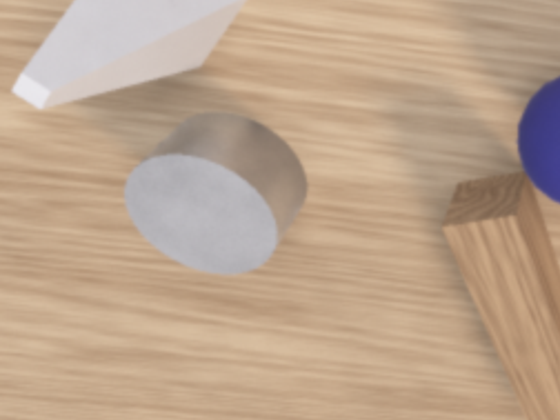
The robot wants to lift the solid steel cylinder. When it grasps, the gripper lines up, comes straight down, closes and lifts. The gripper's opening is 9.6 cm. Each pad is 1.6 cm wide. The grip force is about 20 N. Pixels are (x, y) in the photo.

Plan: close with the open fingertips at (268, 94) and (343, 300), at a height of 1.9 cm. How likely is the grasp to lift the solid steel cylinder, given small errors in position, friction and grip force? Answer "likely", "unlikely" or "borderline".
unlikely
